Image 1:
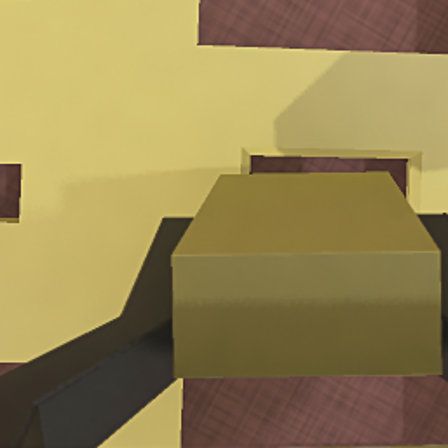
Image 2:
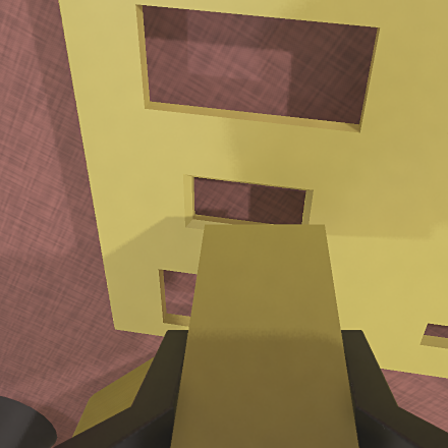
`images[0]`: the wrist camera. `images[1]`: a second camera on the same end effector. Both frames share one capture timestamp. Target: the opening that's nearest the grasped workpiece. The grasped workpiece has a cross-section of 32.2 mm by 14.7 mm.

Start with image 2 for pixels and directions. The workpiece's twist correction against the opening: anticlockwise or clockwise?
The twist correction is clockwise.
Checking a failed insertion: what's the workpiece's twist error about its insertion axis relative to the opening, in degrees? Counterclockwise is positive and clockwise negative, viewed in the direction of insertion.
3°
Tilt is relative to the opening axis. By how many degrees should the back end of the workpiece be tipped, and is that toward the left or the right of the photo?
7°, toward the left.
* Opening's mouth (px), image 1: (331, 198)
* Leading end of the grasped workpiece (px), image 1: (304, 211)
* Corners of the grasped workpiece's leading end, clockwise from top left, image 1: (220, 174), (388, 171), (389, 249), (221, 251)
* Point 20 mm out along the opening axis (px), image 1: (348, 220)
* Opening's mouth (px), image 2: (246, 209)
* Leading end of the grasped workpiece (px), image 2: (264, 243)
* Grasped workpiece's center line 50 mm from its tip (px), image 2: (264, 431)
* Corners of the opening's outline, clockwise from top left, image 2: (189, 180), (305, 194), (300, 237), (191, 223)
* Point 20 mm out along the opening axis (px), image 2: (234, 257)
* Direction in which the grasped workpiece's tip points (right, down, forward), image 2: [0.00, -0.54, 0.84]
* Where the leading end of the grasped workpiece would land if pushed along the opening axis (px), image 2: (270, 212)
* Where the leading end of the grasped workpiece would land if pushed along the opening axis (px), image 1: (296, 197)
